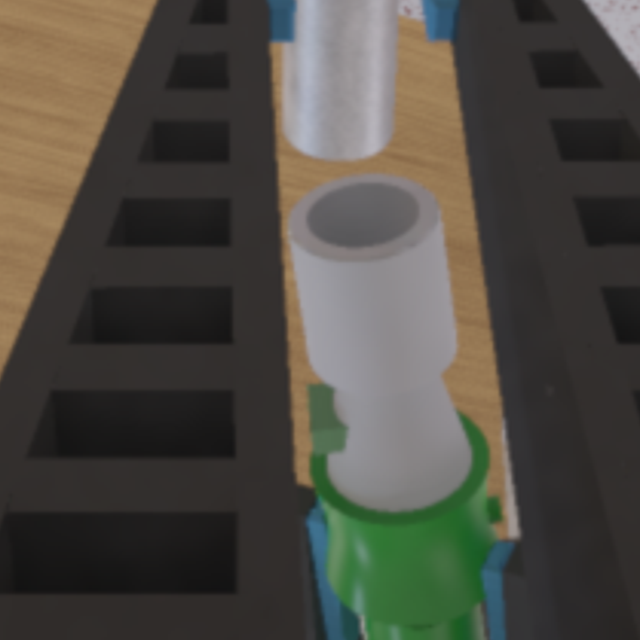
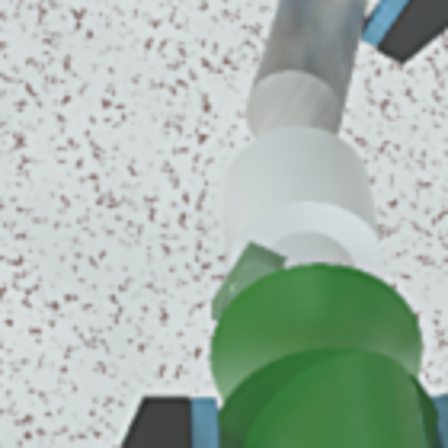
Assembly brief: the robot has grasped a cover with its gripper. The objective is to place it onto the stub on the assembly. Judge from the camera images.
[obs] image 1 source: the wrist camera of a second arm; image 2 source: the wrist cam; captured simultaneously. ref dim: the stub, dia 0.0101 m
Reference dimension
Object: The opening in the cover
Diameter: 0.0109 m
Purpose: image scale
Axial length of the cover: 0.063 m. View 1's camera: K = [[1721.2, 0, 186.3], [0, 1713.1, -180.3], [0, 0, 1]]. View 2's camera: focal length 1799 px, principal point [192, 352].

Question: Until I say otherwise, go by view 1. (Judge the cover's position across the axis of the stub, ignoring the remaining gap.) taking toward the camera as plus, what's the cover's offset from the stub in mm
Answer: -1.7 mm

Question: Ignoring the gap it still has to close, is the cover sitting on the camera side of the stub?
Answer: No

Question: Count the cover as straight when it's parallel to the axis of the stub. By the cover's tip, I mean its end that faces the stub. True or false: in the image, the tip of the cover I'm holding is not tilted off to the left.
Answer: False

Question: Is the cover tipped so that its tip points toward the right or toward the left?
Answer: Its tip points toward the left.

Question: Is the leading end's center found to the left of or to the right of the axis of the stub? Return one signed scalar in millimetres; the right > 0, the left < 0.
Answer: 2.6

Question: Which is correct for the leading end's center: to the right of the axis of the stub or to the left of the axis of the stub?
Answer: right

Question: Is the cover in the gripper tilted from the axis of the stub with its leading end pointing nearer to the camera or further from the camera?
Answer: further

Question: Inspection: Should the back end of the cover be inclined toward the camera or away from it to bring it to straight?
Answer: The back end should be inclined 5° away from the camera.
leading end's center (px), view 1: [362, 214]
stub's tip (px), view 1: [337, 126]
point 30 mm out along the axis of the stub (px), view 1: [330, 373]
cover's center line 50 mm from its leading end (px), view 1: [422, 616]
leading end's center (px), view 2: [296, 191]
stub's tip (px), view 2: [293, 115]
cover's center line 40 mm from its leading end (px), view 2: [325, 429]
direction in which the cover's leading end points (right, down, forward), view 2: [-0.01, -0.55, 0.83]
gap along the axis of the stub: 11.3 mm
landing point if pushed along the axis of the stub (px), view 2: [309, 138]
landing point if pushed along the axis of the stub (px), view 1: [366, 117]

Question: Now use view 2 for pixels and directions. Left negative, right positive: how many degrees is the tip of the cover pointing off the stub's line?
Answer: -10°

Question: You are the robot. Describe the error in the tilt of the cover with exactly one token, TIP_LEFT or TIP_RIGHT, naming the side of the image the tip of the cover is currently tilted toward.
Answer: TIP_LEFT
